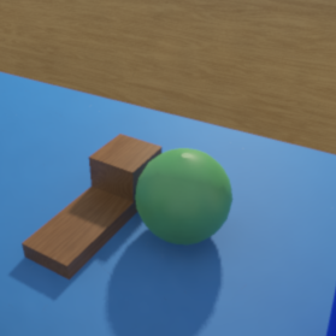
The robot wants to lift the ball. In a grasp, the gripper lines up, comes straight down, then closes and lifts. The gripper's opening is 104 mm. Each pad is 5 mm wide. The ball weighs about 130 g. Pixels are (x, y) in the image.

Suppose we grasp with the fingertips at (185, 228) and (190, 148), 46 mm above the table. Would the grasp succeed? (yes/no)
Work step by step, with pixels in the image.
Way in: clear.
The fingers overlap it by 28 mm from their tips.
Width at the pads: 70 mm
Once gripped, the pads press on it about 10° from head-on.
Weight: about 130 g
Center of mass: (183, 196), 4 mm horizontally from the middle of where it's gripped
The pads can hold that.
Answer: yes
